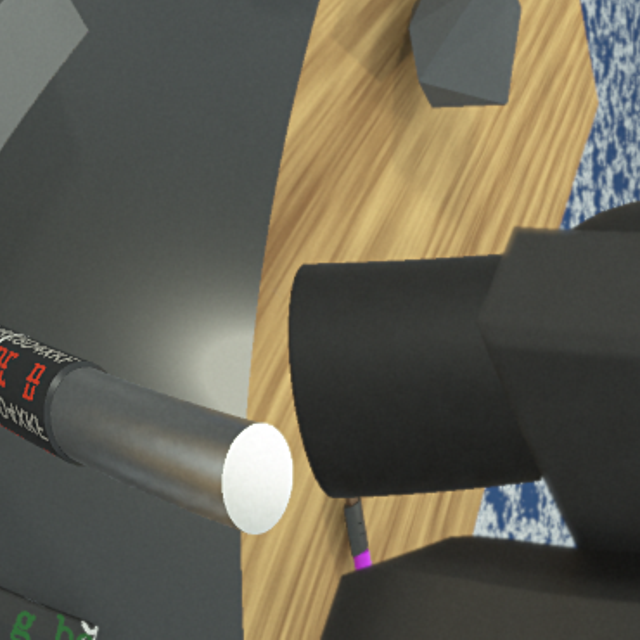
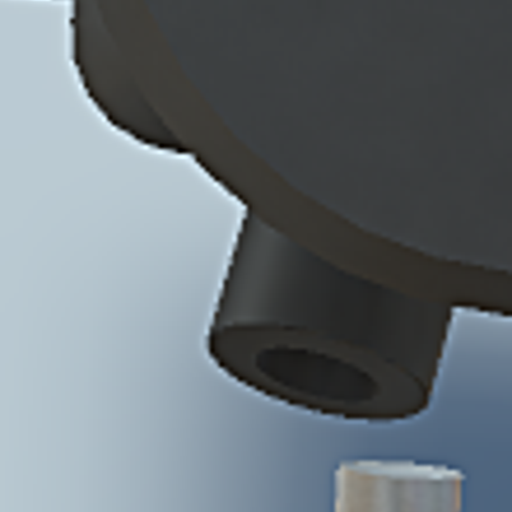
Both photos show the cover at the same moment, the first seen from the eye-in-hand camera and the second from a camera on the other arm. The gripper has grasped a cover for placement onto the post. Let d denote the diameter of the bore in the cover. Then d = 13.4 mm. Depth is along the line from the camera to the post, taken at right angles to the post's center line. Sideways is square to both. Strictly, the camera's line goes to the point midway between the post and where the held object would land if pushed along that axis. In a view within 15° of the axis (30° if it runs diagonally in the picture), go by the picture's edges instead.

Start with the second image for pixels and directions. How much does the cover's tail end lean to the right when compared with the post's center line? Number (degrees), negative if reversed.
10.4

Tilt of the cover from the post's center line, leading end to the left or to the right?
left

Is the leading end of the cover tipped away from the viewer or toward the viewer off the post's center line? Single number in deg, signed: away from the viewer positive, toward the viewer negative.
-24.3

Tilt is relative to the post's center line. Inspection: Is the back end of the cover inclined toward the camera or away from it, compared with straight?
The back end is inclined 24.3° away from the camera.

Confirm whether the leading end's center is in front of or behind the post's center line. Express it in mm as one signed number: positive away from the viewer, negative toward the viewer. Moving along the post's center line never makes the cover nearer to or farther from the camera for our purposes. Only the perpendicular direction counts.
8.3

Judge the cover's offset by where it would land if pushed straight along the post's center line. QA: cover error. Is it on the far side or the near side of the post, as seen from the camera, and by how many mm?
Far side, 8.3 mm

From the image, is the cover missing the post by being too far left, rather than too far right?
Yes
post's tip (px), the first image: [259, 479]
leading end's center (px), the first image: [315, 381]
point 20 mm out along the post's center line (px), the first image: [423, 521]
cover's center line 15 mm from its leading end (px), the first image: [460, 373]
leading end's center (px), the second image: [317, 375]
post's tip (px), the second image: [400, 469]
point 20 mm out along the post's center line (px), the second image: [416, 270]
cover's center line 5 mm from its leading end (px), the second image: [329, 331]
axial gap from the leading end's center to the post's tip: 8.2 mm
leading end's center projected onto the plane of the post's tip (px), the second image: [311, 454]
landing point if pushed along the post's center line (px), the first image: [254, 367]

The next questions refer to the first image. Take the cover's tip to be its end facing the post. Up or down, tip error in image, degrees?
Down 14.9°

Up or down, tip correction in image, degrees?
Up 14.9°
